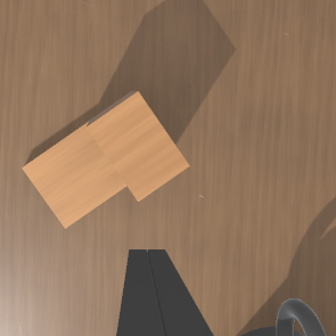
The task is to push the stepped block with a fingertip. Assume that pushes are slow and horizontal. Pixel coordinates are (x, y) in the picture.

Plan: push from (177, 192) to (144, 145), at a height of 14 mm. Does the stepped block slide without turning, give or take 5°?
No.
